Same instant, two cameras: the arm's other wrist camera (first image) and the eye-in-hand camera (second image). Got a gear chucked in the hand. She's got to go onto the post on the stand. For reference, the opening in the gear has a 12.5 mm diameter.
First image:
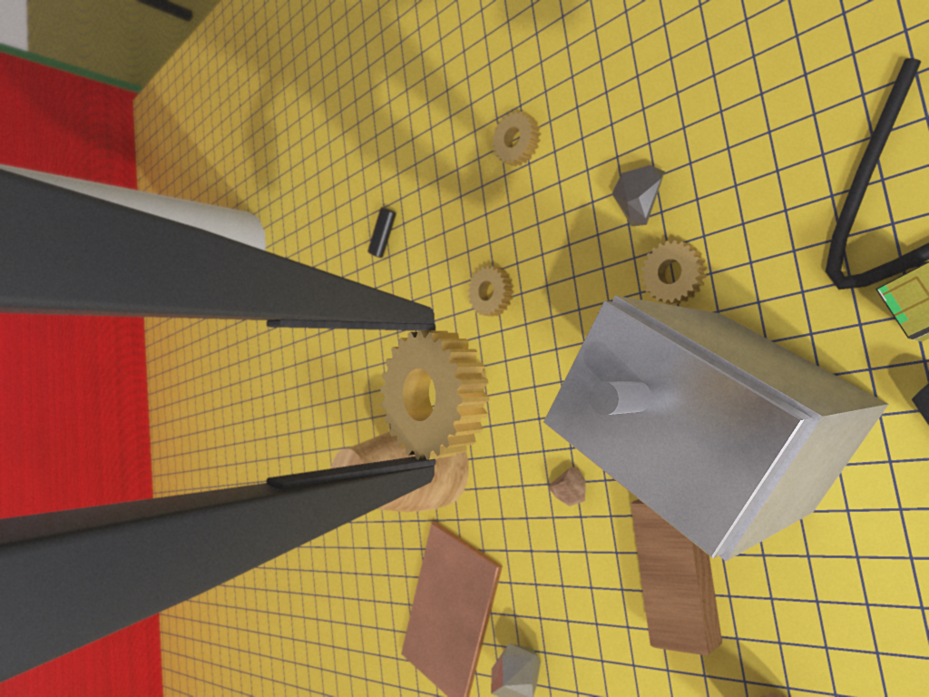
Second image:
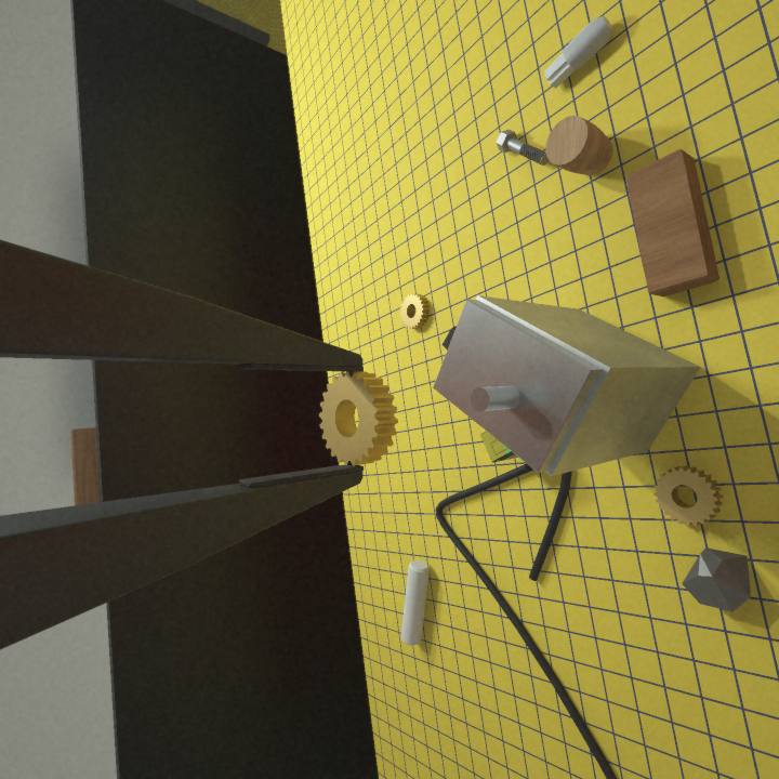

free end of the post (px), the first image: (603, 398)
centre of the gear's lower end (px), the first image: (445, 393)
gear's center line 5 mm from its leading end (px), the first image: (429, 394)
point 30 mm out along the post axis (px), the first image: (548, 401)
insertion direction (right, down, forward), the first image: [0.68, 0.03, 0.74]
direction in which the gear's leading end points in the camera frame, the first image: [0.73, 0.00, 0.68]
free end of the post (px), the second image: (479, 399)
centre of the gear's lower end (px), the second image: (366, 417)
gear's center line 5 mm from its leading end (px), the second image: (354, 418)
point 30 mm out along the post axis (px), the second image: (429, 402)
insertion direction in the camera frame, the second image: [0.78, -0.03, 0.62]
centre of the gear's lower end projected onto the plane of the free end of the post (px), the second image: (490, 406)
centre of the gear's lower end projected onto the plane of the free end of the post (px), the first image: (587, 388)
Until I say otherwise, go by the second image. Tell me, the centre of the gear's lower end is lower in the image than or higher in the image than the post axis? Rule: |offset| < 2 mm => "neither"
lower
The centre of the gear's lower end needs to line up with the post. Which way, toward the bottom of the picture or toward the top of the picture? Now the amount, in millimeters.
up, 3.4 mm
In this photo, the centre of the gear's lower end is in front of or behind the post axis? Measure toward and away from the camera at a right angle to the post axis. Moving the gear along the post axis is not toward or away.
in front
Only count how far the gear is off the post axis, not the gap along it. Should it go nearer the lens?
No
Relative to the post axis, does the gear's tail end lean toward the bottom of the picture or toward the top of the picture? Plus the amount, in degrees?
up, 1 degree
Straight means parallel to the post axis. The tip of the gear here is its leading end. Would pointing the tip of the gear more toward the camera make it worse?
No
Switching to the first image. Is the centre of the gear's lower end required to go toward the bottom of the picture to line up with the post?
yes
